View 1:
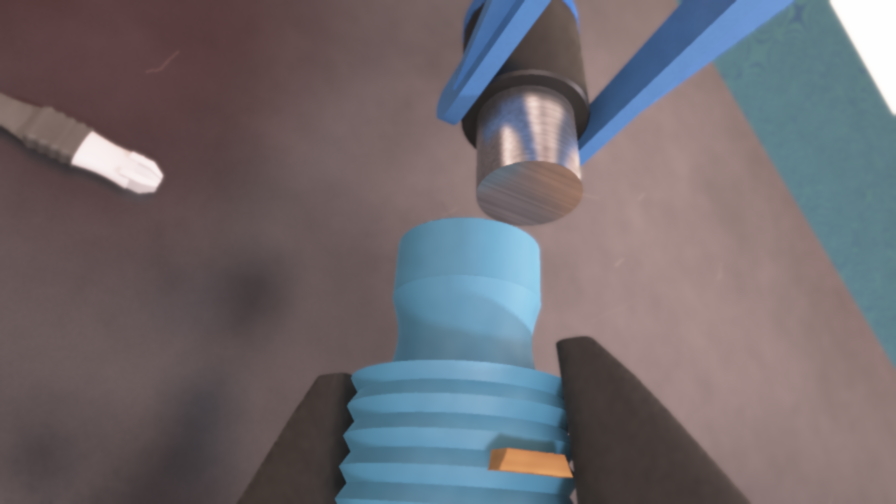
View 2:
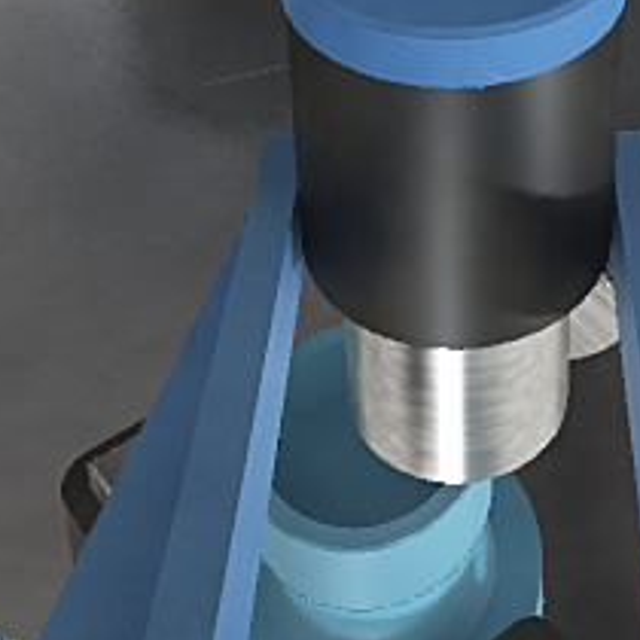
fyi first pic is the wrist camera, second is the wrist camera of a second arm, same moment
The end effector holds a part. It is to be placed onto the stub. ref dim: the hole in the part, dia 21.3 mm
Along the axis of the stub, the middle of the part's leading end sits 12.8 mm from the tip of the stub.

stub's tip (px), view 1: (529, 196)
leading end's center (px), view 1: (468, 250)
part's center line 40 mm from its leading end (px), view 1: (457, 485)
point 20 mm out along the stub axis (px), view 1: (534, 285)
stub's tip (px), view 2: (458, 386)
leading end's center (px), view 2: (362, 427)
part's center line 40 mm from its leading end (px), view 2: (388, 631)
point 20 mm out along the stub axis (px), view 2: (460, 526)
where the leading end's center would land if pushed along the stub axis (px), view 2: (357, 336)
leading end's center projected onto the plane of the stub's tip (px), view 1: (469, 195)
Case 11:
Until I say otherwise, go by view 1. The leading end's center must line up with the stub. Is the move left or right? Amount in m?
right, 0.0116 m
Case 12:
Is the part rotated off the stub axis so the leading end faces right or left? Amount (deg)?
right, 2 deg
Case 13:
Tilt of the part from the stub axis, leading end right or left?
right
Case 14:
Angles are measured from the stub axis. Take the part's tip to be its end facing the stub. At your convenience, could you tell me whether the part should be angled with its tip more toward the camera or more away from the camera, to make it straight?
Away
